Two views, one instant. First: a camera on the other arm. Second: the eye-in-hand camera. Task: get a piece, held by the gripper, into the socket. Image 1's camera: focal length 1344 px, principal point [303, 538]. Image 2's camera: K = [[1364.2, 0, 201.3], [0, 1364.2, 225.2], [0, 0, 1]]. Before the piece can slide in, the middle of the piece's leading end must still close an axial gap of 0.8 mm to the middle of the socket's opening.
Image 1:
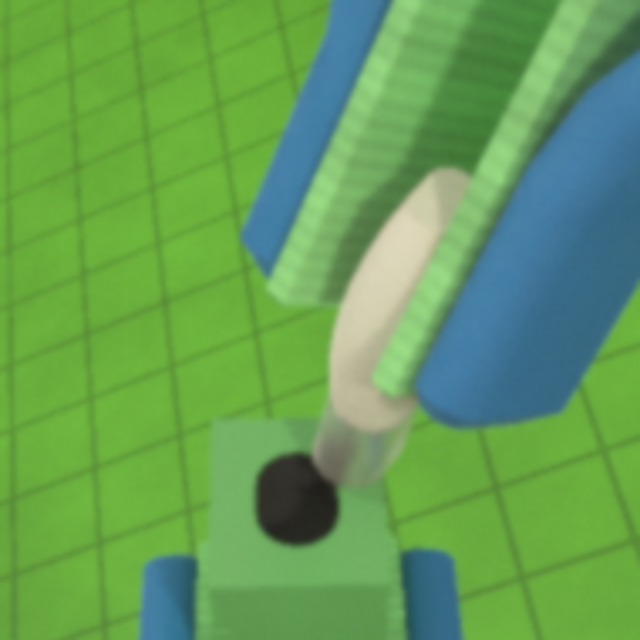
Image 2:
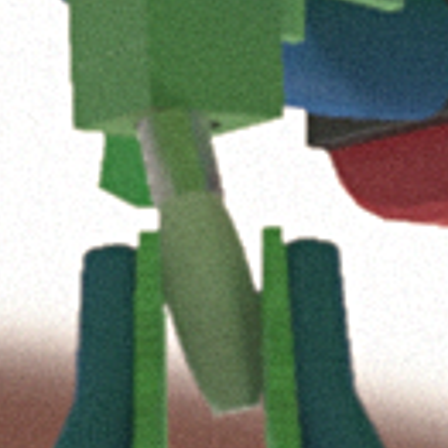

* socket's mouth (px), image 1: [297, 498]
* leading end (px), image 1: [358, 447]
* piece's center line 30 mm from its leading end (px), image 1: [444, 199]
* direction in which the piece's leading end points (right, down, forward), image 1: [-0.16, 0.50, 0.85]
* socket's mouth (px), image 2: [178, 125]
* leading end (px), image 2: [172, 120]
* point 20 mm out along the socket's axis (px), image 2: [188, 311]
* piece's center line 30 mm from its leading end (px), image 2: [238, 409]
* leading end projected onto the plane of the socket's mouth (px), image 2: [172, 113]
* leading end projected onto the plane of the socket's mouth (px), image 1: [357, 453]
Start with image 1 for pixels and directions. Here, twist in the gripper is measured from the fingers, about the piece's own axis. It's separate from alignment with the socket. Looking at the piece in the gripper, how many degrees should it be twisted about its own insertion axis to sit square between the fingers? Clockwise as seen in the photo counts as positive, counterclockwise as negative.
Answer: 18°
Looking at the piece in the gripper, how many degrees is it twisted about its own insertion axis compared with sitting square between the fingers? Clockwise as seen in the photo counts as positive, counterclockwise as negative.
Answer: -18°
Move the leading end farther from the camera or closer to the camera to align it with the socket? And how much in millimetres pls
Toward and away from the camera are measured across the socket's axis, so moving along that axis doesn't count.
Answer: closer, 4.9 mm
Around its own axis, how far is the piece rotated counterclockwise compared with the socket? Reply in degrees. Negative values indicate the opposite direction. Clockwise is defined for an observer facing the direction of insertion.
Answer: -35
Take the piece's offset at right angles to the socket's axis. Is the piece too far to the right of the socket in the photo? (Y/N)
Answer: Y
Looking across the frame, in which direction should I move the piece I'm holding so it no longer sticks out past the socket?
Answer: To the left.
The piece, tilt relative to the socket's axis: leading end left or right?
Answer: left
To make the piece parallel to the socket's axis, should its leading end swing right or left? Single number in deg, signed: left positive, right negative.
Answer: -10
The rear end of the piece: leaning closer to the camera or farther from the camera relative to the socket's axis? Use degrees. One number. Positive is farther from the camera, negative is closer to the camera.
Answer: -4
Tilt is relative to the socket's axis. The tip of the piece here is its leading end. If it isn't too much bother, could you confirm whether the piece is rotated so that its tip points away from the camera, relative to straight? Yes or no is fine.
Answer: Yes
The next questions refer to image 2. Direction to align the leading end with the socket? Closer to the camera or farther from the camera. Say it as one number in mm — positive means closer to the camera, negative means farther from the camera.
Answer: -7.1
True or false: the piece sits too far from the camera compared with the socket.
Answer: False
